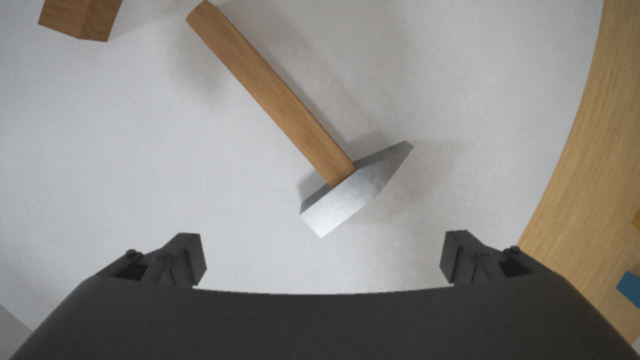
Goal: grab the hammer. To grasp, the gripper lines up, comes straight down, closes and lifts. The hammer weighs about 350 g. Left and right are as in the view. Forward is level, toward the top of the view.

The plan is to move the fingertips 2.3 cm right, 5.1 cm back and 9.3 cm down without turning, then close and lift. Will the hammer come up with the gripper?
No.

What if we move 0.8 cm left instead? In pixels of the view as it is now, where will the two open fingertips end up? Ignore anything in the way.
[188, 250] and [425, 250]

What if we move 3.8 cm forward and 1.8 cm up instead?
[172, 185] and [474, 182]

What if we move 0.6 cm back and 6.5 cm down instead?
[239, 209] and [405, 207]

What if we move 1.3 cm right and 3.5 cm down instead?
[246, 220] and [441, 217]

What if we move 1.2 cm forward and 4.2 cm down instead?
[226, 195] and [419, 193]

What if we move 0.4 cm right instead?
[211, 252] and [449, 248]

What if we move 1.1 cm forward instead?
[200, 230] and [446, 228]

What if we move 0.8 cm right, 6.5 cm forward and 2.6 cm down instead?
[224, 103] and [452, 103]
